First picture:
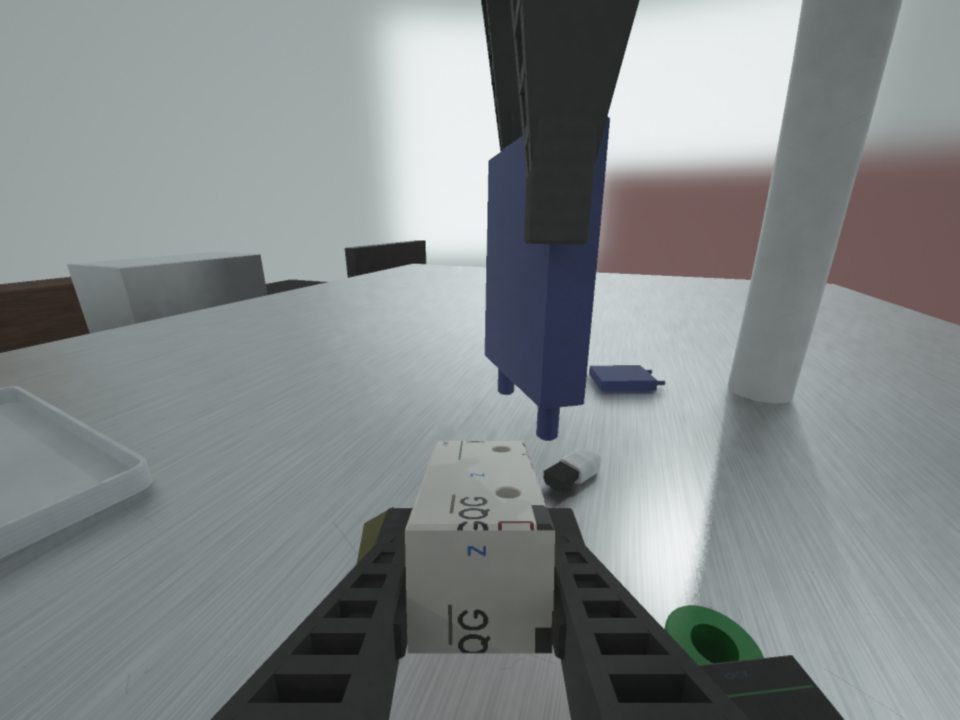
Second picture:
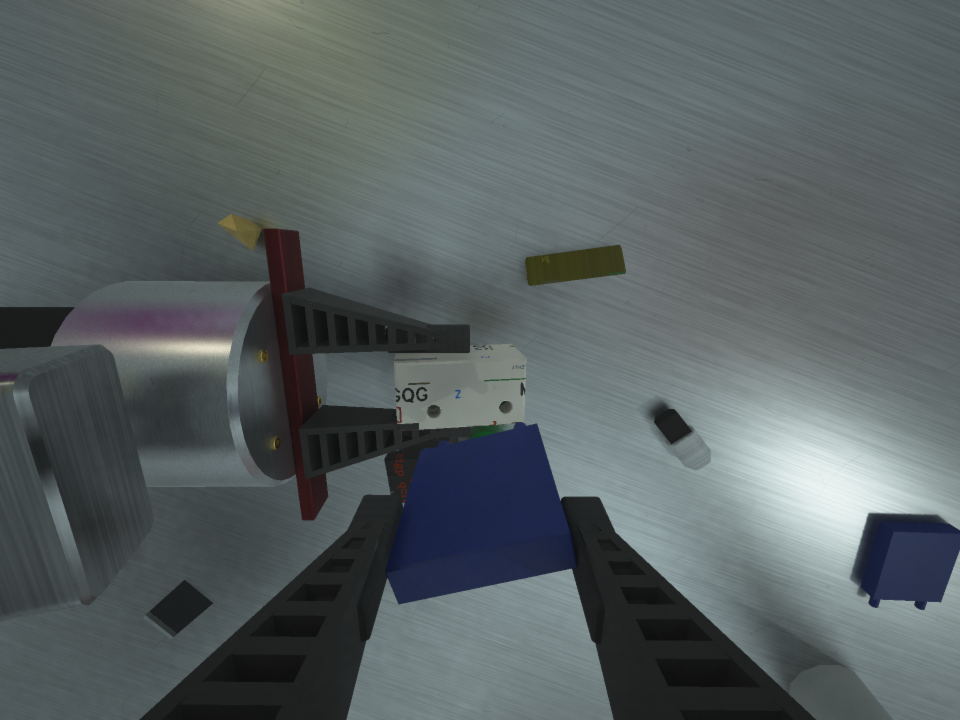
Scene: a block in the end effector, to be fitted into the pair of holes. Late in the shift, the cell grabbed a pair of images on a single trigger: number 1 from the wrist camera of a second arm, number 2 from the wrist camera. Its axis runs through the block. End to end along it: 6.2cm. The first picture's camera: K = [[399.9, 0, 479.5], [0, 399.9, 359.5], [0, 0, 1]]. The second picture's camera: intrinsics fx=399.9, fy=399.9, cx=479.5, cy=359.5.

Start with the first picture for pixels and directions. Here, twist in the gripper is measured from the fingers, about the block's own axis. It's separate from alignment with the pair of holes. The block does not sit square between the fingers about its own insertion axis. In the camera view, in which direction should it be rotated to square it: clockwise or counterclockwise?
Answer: Clockwise
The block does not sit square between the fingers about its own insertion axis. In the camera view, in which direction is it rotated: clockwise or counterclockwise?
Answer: Counterclockwise
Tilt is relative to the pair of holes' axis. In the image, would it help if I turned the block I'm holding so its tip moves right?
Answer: Yes
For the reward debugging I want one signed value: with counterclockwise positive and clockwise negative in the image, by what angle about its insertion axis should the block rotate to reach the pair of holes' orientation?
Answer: -15°
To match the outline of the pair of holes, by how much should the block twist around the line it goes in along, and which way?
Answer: Clockwise, 15°.
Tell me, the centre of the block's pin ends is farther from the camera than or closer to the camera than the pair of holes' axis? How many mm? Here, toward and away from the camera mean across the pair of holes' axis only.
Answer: farther, 3 mm
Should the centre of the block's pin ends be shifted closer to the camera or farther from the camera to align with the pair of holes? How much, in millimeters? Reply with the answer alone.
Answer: closer, 3 mm
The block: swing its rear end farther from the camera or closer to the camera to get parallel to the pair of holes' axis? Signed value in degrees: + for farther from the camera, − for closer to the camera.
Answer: 9
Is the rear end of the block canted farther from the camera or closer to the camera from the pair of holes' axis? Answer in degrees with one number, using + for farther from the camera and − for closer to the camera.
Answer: -9
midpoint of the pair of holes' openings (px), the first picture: (504, 467)
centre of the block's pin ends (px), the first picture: (523, 412)
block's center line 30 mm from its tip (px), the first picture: (529, 292)
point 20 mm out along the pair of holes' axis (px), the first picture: (504, 389)
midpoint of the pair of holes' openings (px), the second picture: (470, 409)
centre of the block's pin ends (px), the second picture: (481, 436)
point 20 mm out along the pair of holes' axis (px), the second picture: (478, 431)
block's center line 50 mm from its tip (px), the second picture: (481, 532)
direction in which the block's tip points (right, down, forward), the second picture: [0.01, -0.28, 0.96]
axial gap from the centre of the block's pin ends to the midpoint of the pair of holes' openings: 14 mm
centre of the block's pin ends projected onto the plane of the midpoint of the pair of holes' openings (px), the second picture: (476, 421)
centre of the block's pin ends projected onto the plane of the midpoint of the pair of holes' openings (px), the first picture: (523, 464)
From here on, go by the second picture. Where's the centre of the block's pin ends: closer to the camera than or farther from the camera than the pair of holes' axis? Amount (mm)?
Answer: farther, 5 mm
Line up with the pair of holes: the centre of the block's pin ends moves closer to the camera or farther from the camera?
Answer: closer
